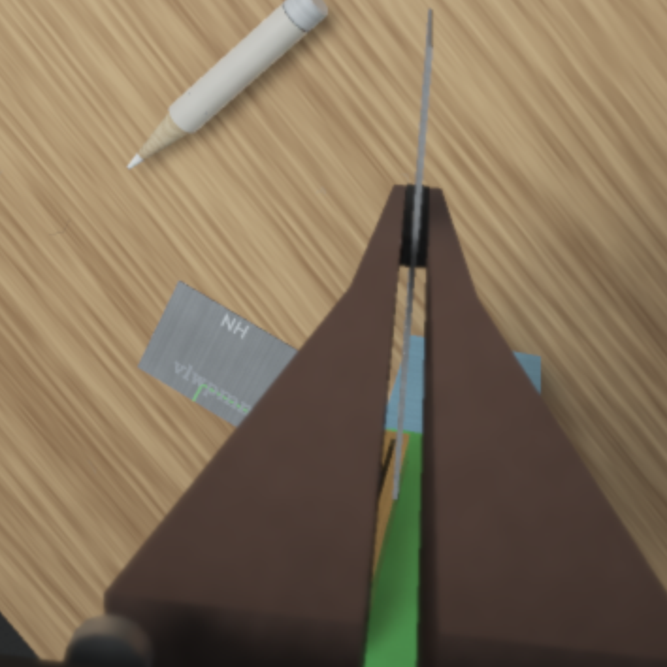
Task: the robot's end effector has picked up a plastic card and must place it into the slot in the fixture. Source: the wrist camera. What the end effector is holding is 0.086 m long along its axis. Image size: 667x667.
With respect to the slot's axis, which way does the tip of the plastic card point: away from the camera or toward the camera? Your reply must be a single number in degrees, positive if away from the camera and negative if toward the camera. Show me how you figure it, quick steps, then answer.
Tip at (400, 411)
50 mm back along its center line: (416, 198)
If it were straight, that would be at (416, 198)
The difference has a component of 0.0 px toward the camera
At about 1.7 px/mm, that's 0.0 / 1.7 = 0.0 mm
Its rear end leans asin(0.0 / 50) = 0° that way
Answer: 0
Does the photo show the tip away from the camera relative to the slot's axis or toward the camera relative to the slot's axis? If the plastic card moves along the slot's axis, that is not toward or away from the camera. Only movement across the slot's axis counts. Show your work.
Tip at (400, 411), slot at (372, 512)
Gap along the axis ≈ 27.9 mm
Pushed straight in, it lands at (392, 518)
Its miss has a component of 3.8 px toward the camera
Scale that way ≈ 3.22 px/mm
Offset = 3.8 / 3.22 = 1.2 mm
Answer: toward
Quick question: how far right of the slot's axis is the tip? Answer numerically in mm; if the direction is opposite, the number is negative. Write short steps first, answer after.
Tip at (400, 411), slot at (372, 512)
Gap along the axis ≈ 27.9 mm
Pushed straight in, it lands at (392, 518)
Its miss has a component of 19.6 px right
Scale that way ≈ 4.36 px/mm
Offset = 19.6 / 4.36 = 4.5 mm
Answer: 4.5
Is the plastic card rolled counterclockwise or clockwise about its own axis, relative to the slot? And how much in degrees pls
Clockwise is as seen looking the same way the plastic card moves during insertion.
counterclockwise, 8°
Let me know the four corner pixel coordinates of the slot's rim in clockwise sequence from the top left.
(390, 440), (395, 441), (349, 608), (342, 606)
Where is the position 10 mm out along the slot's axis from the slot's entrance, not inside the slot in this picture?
(375, 475)
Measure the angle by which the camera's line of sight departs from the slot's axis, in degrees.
49°
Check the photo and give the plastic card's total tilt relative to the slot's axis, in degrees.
0°
